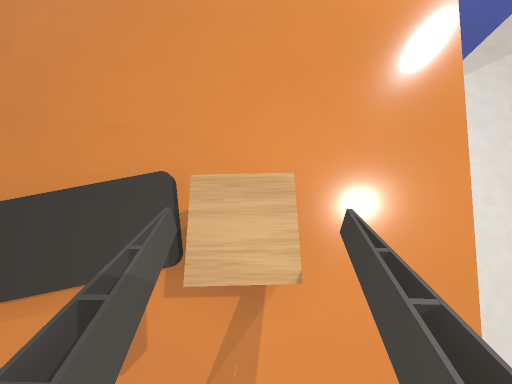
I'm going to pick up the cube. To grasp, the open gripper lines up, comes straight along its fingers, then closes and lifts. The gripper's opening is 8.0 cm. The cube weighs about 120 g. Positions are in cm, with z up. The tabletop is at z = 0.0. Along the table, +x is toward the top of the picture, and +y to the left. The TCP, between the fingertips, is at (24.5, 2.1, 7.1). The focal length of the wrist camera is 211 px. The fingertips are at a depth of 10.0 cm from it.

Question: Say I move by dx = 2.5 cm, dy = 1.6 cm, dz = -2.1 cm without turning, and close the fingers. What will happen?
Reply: It's held firmly, and lifts cleanly.

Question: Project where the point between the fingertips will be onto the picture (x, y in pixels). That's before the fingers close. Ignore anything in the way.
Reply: (232, 183)
